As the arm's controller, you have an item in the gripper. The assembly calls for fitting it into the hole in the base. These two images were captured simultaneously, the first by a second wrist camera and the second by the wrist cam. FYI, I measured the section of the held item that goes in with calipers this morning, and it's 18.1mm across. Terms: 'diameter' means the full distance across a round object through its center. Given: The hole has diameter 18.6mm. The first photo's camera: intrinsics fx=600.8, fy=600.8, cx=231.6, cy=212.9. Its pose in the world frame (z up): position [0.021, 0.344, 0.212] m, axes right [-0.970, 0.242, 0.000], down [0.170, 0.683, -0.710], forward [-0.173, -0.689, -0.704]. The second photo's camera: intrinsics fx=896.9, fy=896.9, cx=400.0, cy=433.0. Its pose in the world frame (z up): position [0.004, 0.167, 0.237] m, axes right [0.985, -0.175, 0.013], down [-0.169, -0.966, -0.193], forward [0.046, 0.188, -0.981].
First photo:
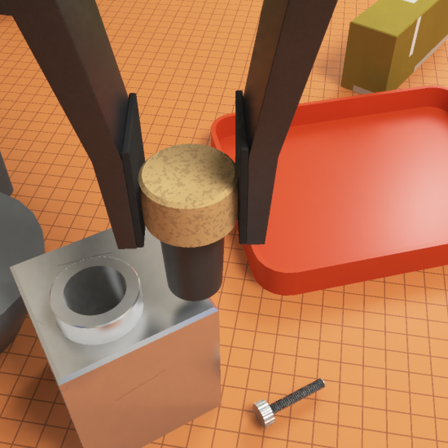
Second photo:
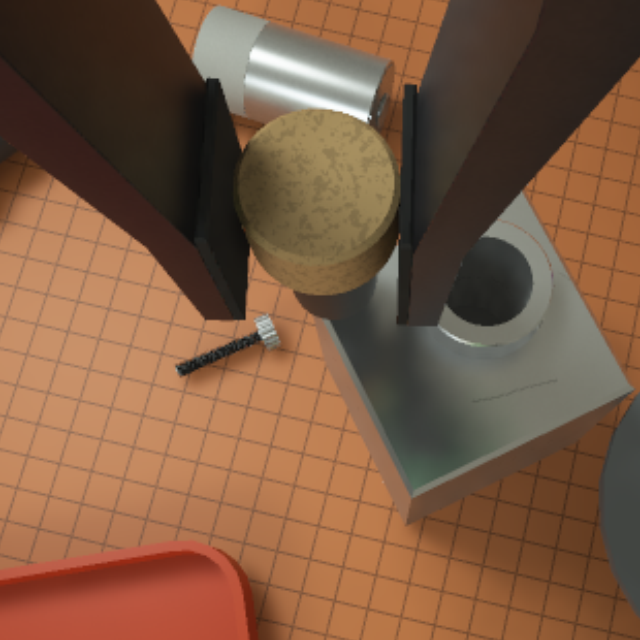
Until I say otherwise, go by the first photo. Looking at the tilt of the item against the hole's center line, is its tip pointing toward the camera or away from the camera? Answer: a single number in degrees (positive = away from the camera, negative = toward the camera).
-1
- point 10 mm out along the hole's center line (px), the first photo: x=89, y=268
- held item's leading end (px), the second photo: x=334, y=279
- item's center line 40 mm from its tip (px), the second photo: x=317, y=187
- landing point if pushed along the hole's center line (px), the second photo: x=334, y=282
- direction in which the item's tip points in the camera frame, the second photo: [-0.01, 0.18, 0.98]
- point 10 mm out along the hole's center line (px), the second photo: x=491, y=261
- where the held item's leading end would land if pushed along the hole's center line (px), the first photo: x=195, y=283
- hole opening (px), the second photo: x=486, y=280
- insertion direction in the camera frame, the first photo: [0.00, 0.71, 0.70]
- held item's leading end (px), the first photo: x=194, y=279

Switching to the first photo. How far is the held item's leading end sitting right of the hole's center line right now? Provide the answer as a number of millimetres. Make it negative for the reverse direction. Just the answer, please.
29.5

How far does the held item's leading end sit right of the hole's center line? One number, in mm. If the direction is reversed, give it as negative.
29.5
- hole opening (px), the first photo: x=95, y=289
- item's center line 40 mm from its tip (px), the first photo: x=188, y=176
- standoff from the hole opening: 1.8 mm

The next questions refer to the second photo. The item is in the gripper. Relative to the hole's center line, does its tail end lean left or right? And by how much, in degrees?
0°
